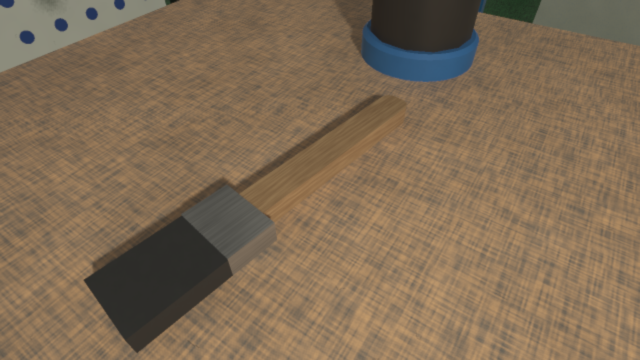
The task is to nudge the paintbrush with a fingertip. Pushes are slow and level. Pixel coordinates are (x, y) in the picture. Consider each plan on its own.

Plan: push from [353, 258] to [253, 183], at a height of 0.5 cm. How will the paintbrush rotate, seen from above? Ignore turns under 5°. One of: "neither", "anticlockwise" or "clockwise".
anticlockwise

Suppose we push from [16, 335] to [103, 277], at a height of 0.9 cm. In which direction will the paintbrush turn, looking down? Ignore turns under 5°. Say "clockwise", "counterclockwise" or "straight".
straight

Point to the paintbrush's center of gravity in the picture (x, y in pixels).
[267, 200]

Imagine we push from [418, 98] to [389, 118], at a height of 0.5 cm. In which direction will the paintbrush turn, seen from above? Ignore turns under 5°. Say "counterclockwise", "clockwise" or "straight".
straight

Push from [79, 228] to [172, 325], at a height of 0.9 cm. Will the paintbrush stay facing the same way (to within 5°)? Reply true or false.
false

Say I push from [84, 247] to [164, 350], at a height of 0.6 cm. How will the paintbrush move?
It slides, and turns counterclockwise by about 25° (seen from above).

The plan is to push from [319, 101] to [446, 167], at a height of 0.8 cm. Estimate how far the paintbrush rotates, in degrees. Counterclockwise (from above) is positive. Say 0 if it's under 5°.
-32

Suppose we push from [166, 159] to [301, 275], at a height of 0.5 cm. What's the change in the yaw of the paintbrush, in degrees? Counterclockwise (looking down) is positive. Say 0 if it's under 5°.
36

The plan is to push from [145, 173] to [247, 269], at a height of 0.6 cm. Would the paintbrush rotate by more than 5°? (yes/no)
yes

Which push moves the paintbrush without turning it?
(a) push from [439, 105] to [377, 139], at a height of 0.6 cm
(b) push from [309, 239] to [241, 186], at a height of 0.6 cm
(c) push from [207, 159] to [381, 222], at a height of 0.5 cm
(a)

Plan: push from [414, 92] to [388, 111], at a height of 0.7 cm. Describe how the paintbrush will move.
It slides along with almost no turn.
